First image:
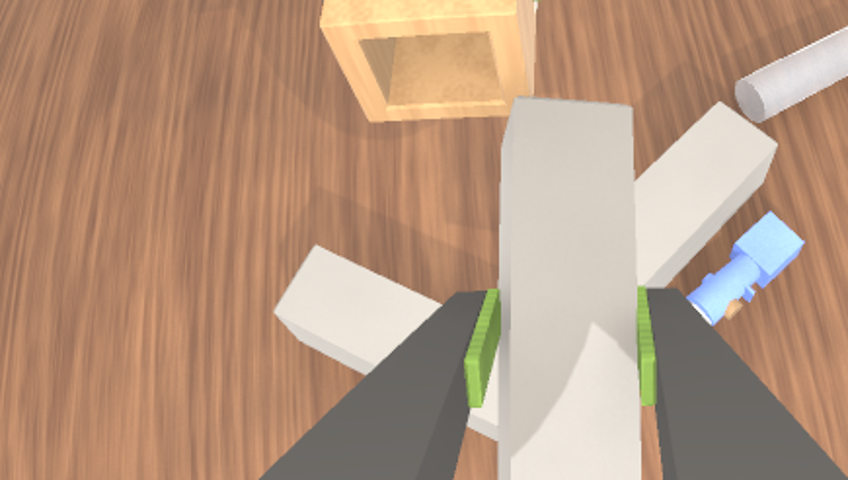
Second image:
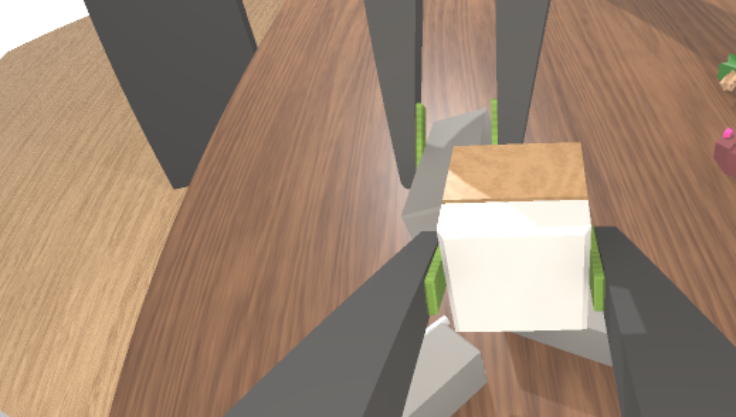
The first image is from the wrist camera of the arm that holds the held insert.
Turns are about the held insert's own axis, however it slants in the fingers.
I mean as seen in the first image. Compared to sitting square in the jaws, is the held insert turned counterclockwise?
No

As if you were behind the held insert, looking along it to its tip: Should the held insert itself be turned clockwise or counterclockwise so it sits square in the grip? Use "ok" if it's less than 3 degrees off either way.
Counterclockwise

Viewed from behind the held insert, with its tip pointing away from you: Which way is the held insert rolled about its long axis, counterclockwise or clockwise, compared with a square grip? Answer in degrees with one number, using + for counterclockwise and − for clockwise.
-13

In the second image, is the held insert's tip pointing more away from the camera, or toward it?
Toward

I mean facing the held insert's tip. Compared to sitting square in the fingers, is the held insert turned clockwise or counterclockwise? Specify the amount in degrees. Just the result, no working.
Counterclockwise, 13 degrees
